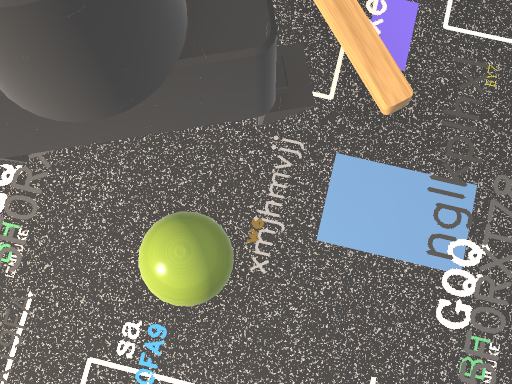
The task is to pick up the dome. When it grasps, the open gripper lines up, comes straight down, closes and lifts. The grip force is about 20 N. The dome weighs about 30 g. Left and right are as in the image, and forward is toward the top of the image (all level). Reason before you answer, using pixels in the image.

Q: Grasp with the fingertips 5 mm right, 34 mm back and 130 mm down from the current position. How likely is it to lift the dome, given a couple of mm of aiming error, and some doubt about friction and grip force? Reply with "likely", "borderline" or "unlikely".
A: Open fingertips: [99, 271] and [267, 243]
Their height above the table: 7 mm
Way in: clear.
The fingers overlap it by 22 mm from their tips.
Width at the pads: 55 mm
Once gripped, the pads press on it about 15° from head-on.
Weight: about 30 g
Center of mass: [184, 256], 1 mm horizontally from the middle of where it's gripped
The pads can hold that.
Answer: likely
